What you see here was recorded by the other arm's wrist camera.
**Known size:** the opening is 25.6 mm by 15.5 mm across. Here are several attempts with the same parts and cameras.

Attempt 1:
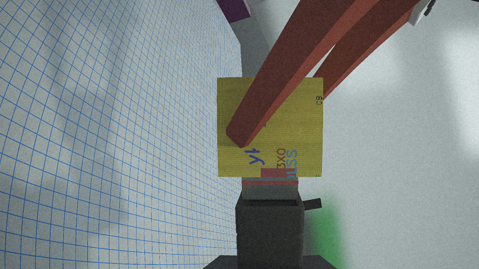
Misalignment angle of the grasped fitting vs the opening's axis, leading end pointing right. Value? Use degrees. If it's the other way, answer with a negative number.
0.0

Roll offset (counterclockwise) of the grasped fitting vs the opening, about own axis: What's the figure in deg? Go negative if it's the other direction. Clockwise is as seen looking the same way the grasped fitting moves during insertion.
0.0

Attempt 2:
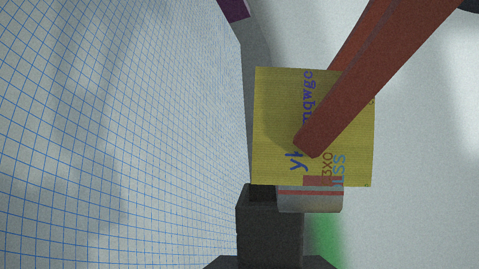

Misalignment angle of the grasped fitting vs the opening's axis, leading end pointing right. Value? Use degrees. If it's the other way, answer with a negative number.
-1.8

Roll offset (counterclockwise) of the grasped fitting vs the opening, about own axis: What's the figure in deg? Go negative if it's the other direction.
0.0

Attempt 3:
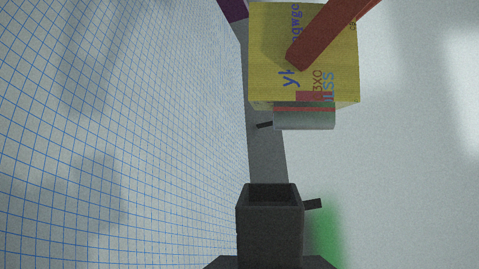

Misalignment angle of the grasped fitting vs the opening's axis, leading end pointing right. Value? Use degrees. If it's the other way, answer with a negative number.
+0.4

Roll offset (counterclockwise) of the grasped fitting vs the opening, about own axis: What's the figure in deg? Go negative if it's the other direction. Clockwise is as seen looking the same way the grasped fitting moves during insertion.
0.0

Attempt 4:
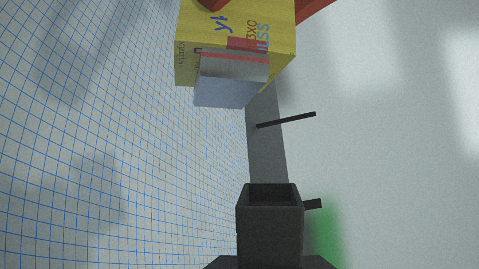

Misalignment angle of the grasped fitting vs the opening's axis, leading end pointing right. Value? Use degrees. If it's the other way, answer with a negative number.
-1.3

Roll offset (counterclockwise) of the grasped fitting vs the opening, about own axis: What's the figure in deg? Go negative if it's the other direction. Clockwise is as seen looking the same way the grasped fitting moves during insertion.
+18.8
